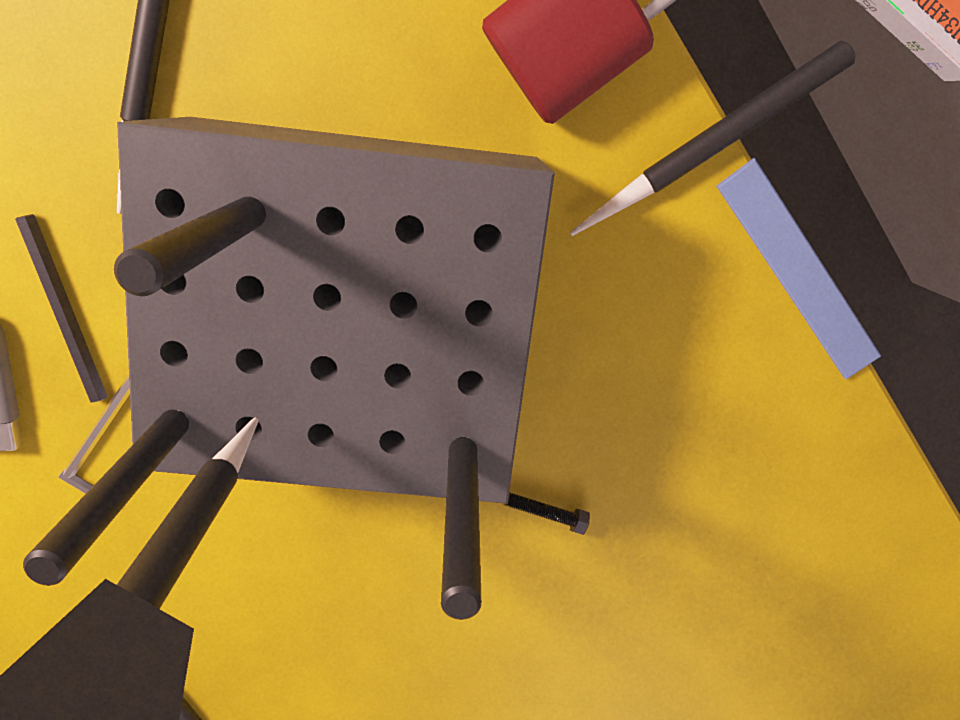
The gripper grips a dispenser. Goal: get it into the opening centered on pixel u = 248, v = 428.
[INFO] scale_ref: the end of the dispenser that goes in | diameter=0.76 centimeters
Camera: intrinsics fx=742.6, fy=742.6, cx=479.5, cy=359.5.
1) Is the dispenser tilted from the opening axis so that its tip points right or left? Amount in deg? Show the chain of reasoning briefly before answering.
Tip at (255, 420)
50 mm back along its center line: (193, 513)
If it were straight, that would be at (194, 514)
The difference has a component of 1.1 px left
At about 4.58 px/mm, that's 1.1 / 4.58 = 0.2 mm
Its tail end leans asin(0.2 / 50) = 0° that way
Answer: 0°

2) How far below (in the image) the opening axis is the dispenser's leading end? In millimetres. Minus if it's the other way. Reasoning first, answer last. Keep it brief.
Tip at (255, 420), opening at (248, 428)
Gap along the axis ≈ 15.6 mm
Pushed straight in, it lands at (269, 398)
Its miss has a component of 29.5 px up in the image
Scale that way ≈ 3.03 px/mm
Offset = 29.5 / 3.03 = 9.7 mm
Answer: -9.7
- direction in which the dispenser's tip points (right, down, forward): [-0.01, -0.34, 0.94]
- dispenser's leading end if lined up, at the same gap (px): (233, 451)
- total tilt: 0°
